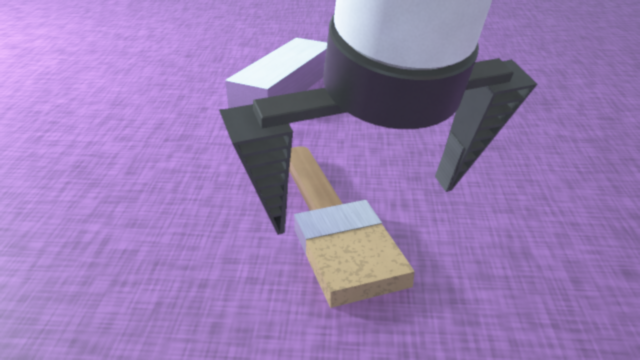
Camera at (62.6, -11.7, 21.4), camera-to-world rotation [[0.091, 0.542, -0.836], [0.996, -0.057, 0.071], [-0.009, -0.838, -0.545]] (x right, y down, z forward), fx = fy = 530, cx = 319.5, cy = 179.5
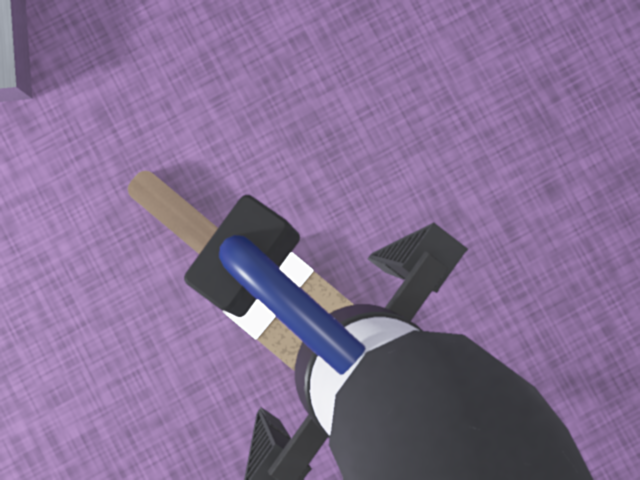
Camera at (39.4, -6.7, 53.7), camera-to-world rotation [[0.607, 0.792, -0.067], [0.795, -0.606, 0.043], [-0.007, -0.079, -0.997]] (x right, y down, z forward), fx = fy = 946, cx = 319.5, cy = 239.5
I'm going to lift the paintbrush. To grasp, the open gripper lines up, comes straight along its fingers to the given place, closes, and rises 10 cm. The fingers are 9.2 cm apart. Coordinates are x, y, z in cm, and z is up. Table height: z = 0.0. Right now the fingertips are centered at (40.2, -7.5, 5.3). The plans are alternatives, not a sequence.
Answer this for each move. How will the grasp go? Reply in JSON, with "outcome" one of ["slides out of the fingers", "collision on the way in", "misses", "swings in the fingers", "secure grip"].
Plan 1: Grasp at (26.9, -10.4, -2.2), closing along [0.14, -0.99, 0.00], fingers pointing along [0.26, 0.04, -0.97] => {"outcome": "collision on the way in"}
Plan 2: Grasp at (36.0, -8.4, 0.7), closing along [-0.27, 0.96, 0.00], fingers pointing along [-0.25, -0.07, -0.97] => {"outcome": "secure grip"}
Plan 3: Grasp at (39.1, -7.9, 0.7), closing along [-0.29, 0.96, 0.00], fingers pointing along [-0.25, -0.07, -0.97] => {"outcome": "secure grip"}
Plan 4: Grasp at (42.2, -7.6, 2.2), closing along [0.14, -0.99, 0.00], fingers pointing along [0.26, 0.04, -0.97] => {"outcome": "misses"}
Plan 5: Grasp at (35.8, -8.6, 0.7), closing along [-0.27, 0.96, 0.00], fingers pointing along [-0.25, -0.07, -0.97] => {"outcome": "secure grip"}
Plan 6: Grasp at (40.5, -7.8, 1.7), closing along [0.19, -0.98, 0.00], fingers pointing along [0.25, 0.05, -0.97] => {"outcome": "misses"}
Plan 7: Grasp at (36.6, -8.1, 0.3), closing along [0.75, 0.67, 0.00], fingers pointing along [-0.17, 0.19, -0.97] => {"outcome": "collision on the way in"}
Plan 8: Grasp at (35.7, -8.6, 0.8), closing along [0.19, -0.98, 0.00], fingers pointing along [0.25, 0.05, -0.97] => {"outcome": "secure grip"}
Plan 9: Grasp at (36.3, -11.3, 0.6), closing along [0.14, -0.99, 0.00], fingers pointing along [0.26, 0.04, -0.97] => {"outcome": "collision on the way in"}
